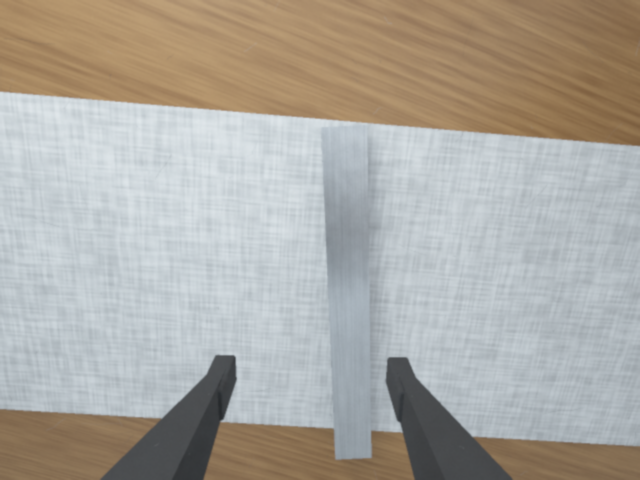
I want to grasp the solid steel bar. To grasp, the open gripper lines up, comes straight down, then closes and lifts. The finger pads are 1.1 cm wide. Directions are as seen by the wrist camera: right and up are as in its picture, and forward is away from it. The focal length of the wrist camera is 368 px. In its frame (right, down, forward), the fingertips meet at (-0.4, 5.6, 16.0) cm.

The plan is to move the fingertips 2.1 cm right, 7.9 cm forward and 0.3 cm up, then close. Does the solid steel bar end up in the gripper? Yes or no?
No

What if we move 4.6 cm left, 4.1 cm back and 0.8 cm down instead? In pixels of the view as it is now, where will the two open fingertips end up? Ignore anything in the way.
(64, 438) and (266, 440)

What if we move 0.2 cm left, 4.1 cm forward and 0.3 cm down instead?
(248, 348) and (368, 349)
